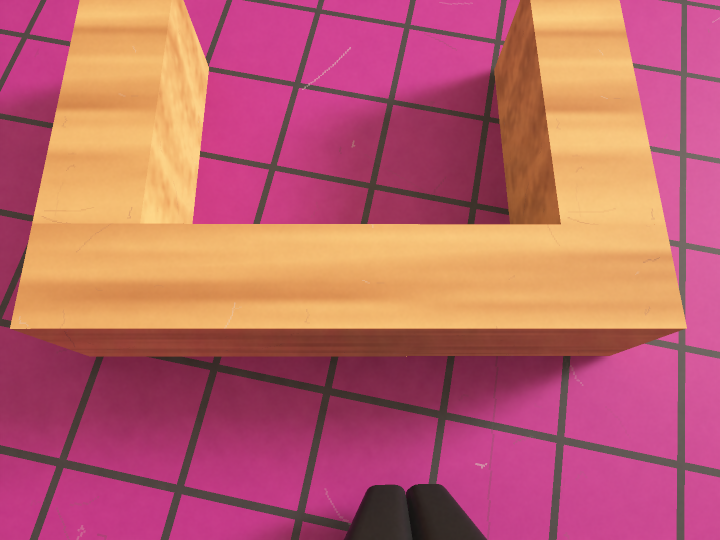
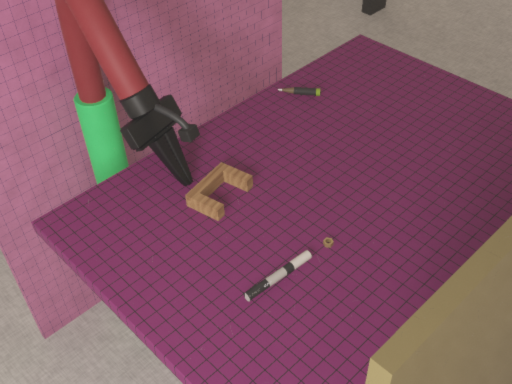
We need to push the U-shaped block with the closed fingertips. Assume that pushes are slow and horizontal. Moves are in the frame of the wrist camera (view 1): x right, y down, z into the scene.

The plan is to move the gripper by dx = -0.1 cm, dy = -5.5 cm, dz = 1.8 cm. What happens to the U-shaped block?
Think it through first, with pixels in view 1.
The push goes from (405, 521) to (394, 242).
In view 1, it goes mostly up.
The center of mass is at (351, 209). Projected to the push's height, it's at (351, 227).
The push's line passes right of the center of mass.
Pushing up, right of the center of mass, turns it counterclockwise.
Answer: It slides, and turns counterclockwise by about 10° (seen from above).
